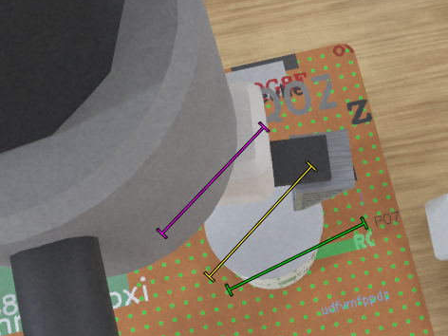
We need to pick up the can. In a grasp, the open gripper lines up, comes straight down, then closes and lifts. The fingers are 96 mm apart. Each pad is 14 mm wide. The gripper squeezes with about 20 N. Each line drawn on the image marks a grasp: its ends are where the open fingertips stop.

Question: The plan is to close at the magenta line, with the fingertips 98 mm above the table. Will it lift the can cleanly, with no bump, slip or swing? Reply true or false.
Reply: false
